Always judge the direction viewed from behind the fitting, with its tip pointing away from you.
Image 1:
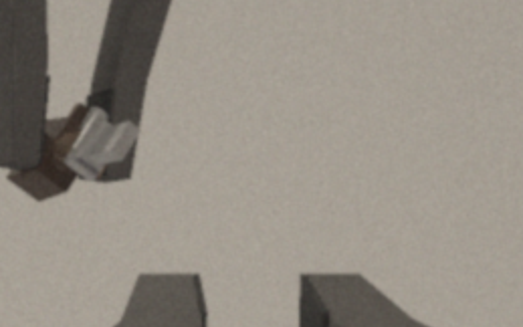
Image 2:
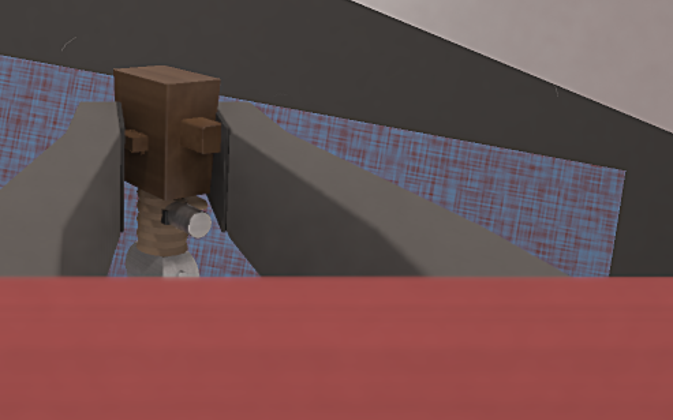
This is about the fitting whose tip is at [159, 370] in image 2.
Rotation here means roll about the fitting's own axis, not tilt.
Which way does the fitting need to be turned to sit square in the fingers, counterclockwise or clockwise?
Clockwise
